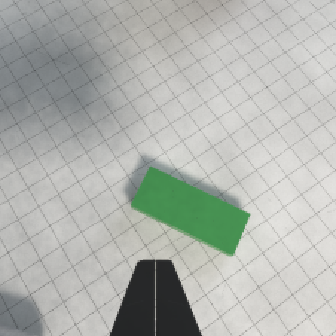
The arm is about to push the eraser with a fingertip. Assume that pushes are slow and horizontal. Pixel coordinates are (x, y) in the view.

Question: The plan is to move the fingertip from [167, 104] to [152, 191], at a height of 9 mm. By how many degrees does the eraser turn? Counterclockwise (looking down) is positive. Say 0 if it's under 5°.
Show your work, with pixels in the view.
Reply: In the view, it goes mostly down.
The center of mass is at [189, 211].
The push's line passes left of the center of mass.
Pushing down, left of the center of mass, turns it counterclockwise.
Answer: 25
